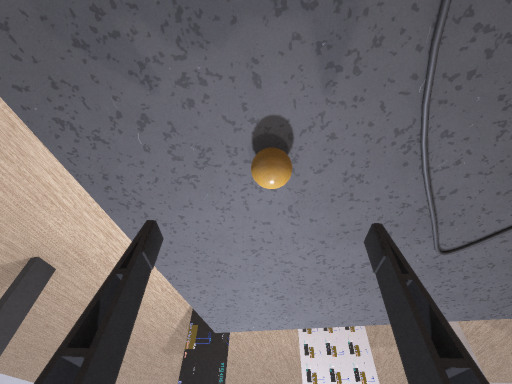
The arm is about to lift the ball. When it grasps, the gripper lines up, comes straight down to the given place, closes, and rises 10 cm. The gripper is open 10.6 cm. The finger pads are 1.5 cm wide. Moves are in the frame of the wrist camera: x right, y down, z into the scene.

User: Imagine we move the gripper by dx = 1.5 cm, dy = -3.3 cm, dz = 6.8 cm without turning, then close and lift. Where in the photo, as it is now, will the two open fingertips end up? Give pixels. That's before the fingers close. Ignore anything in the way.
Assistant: [211, 174] and [349, 175]

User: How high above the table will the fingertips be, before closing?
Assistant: 3.0 cm

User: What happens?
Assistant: It slips out of the fingers as they lift.
